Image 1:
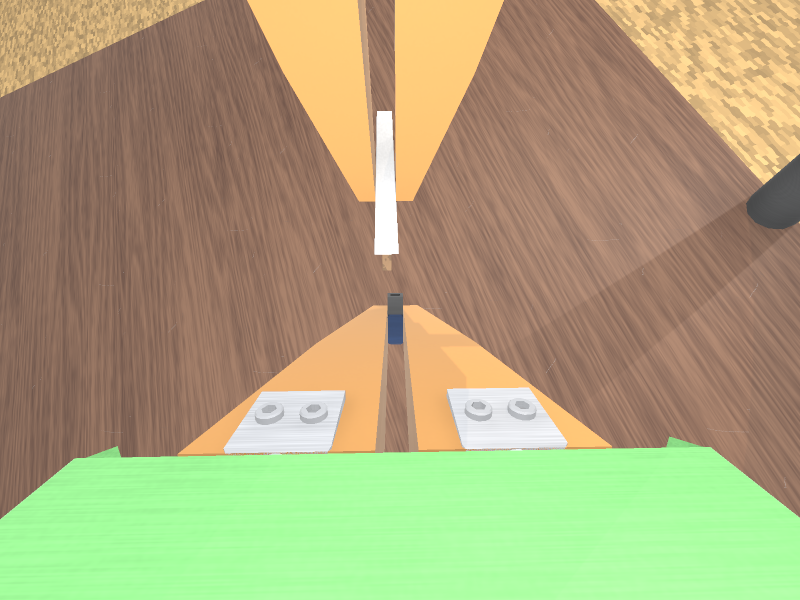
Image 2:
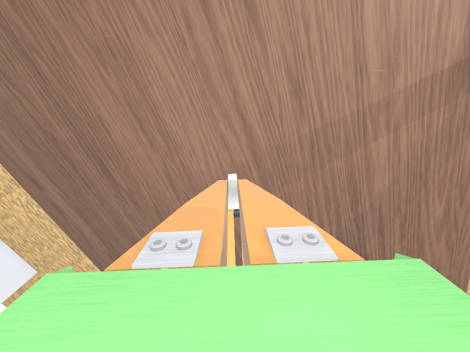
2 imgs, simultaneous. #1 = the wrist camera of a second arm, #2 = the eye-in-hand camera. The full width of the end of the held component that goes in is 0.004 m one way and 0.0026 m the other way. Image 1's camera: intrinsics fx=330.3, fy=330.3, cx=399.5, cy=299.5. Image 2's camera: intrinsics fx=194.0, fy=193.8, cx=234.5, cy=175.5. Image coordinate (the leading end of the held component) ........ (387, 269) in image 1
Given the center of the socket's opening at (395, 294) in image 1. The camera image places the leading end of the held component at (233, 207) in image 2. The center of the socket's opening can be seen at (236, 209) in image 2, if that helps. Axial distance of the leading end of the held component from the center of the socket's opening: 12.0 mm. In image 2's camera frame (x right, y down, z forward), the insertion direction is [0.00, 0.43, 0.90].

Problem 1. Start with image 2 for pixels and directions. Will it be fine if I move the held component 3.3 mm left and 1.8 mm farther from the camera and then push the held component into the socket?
No. That move goes the wrong way. Swing the held component's rear end 3° closer to the camera, pivoting on its tip. Move the held component 3.3 mm right and 1.8 mm farther from the camera. Then guide it straight in.

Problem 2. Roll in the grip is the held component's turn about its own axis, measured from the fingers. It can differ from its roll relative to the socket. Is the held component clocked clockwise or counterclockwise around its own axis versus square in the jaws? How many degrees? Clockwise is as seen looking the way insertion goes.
Unclear from this view: probably between 20° clockwise and 39° counterclockwise. I'd look again from closer, or from another side.
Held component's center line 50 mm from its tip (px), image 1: (385, 143)
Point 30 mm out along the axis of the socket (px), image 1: (394, 226)
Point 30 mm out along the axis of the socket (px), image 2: (237, 199)
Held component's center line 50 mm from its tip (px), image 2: (232, 184)
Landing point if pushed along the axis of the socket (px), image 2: (233, 211)
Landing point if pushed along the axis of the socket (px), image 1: (387, 296)

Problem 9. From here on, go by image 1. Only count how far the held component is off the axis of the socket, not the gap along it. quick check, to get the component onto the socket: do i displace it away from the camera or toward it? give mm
away from the camera, 1.7 mm
